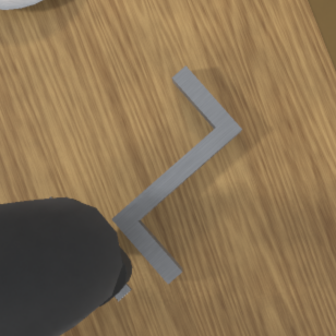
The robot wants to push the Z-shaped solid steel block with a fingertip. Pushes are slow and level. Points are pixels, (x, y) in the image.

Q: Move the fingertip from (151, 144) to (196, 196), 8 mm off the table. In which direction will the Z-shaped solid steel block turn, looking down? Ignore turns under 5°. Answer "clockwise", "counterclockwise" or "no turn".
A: no turn
